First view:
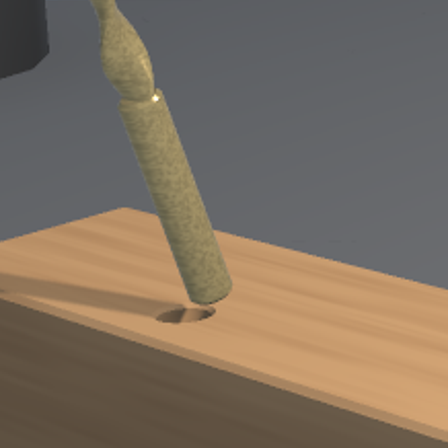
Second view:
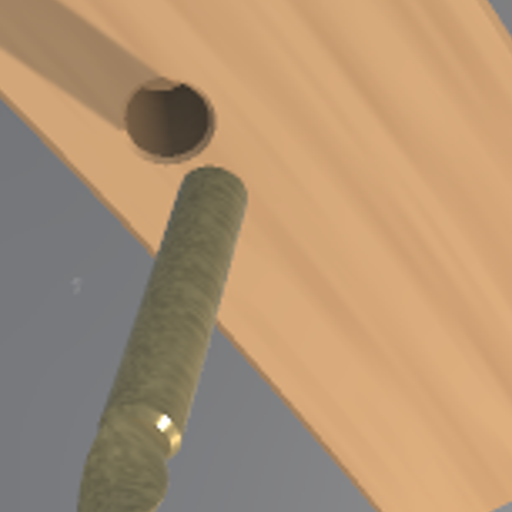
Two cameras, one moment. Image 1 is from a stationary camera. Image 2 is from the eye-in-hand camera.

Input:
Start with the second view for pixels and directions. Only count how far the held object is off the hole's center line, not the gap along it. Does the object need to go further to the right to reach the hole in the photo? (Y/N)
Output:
N
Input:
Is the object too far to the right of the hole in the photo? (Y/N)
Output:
Y
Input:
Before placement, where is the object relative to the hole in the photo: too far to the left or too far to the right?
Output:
It's too far to the right.
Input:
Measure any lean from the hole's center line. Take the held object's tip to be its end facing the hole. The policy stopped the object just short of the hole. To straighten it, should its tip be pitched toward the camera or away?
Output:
Its tip should be pitched away from the camera.
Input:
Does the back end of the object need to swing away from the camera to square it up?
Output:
No
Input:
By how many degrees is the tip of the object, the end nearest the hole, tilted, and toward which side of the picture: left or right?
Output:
16° to the right
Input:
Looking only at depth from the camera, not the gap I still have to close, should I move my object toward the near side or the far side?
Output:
Toward the near side.
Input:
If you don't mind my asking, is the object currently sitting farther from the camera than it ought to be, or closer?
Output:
farther
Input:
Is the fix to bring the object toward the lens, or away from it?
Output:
Toward the lens, 5 mm.
